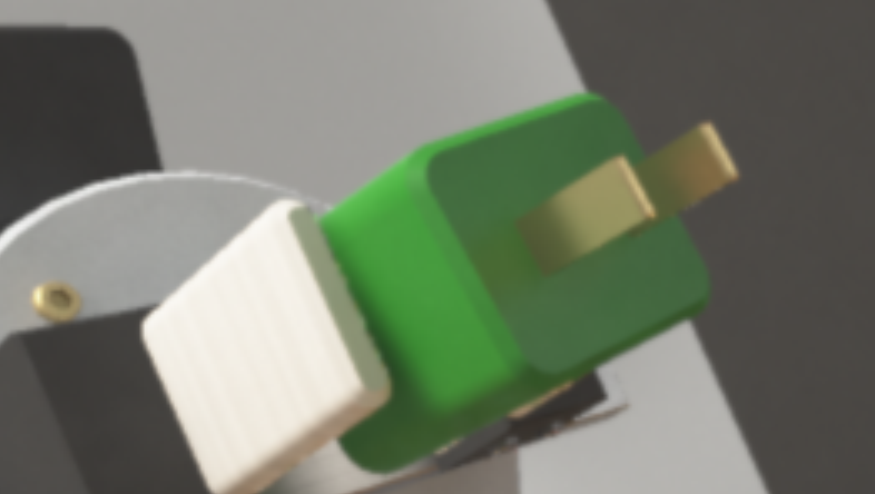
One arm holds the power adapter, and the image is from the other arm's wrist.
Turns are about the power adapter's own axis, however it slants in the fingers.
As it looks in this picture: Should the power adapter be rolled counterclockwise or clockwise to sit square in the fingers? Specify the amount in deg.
clockwise, 9°
